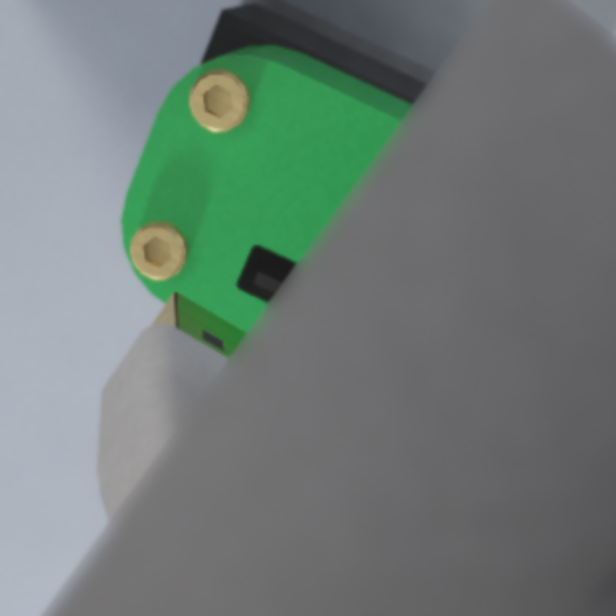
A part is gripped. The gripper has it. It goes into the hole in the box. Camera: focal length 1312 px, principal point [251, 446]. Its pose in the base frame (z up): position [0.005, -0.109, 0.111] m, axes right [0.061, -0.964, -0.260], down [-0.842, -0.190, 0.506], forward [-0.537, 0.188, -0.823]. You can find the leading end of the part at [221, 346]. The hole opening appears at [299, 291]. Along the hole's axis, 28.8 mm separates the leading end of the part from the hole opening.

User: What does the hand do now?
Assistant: Tilt the part's rear end 15 deg left and 9 deg toward the top of the picture, pivoting on its tip. Twist it 11 deg counterclockwise, as seen from its rear end. Shift the part 2.1 mm right and 2.3 mm toward the bottom of the picture. Then push it straight in.

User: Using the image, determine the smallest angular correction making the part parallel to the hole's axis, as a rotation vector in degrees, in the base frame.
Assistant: [-15, 8, 3]

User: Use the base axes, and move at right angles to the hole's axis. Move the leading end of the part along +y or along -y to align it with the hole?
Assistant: -y

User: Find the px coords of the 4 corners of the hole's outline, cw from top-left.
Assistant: [253, 241], [366, 295], [345, 340], [234, 287]

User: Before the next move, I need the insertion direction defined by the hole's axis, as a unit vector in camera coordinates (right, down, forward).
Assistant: [0.19, -0.35, 0.92]

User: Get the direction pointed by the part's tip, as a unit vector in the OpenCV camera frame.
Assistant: [-0.07, -0.50, 0.86]

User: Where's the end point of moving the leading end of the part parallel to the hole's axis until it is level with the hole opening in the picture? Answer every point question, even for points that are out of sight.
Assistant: [280, 268]

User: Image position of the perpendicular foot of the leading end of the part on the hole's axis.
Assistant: [246, 374]

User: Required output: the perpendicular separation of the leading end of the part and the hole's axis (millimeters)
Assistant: 3.1
